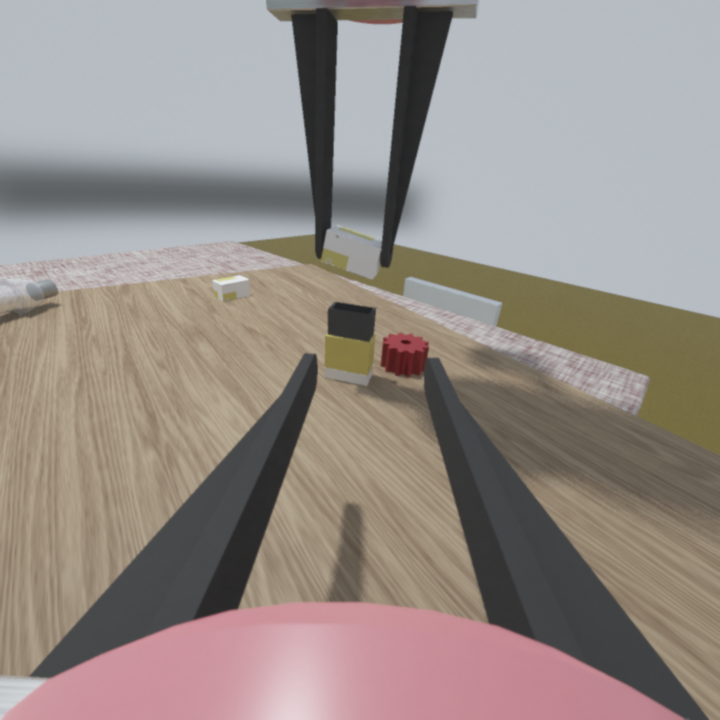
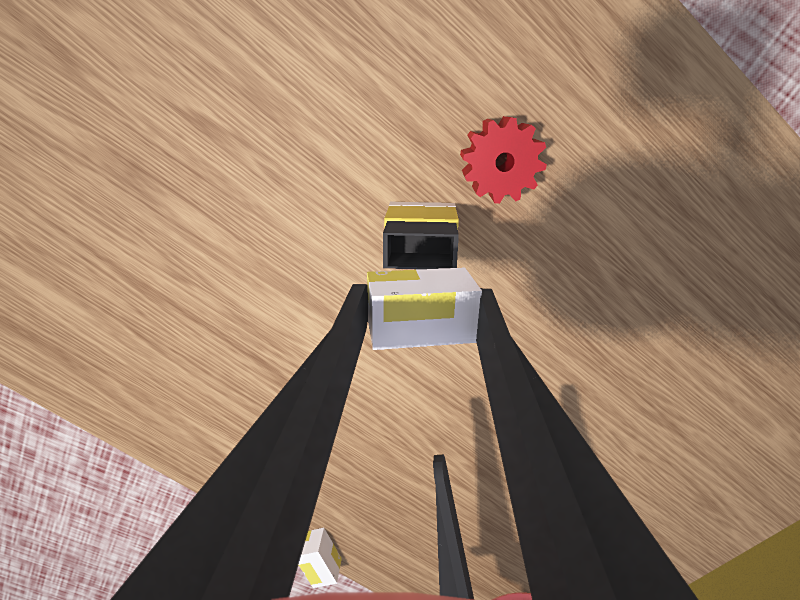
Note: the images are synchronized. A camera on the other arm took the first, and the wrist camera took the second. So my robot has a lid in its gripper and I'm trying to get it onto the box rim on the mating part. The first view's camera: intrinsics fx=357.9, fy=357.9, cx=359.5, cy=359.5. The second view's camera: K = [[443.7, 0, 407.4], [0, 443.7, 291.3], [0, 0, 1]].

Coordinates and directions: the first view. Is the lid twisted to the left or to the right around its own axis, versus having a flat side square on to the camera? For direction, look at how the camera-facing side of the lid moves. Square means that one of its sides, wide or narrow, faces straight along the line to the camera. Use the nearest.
left
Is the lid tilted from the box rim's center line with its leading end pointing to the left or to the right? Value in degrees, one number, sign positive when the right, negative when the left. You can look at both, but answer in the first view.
-11
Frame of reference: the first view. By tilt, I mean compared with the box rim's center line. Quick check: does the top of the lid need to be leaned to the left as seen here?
Yes.
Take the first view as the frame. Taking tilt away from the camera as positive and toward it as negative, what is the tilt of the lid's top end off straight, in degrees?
-5°
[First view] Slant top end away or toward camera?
away
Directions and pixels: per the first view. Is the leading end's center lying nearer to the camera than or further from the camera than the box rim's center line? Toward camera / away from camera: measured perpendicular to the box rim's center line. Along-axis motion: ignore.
nearer
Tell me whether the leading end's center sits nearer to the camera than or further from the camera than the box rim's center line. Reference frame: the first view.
nearer
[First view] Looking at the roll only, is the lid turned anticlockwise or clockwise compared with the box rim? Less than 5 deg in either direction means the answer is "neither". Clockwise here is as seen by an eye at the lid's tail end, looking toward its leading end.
neither
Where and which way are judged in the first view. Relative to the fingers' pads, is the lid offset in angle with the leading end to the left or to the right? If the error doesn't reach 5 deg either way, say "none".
left
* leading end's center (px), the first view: [350, 266]
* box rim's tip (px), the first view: [352, 308]
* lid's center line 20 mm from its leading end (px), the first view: [358, 237]
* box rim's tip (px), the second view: [420, 251]
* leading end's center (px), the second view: [415, 294]
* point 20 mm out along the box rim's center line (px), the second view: [419, 267]
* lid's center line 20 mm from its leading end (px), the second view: [426, 319]
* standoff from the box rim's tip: 31.7 mm
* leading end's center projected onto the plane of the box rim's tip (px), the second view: [417, 265]
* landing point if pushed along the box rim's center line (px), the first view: [348, 310]
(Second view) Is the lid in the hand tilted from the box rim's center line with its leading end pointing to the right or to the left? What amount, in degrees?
left, 12 deg
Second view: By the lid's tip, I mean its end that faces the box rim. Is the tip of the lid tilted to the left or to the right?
The tip is tilted to the left.
